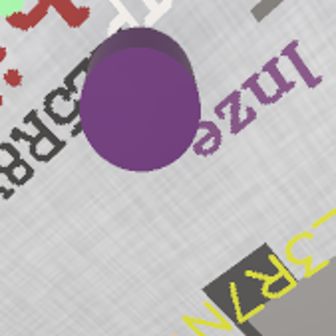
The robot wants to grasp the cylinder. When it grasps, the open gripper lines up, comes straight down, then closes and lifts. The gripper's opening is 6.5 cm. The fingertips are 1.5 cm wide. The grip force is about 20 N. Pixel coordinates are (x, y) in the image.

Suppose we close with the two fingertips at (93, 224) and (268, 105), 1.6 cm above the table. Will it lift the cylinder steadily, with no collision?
No.
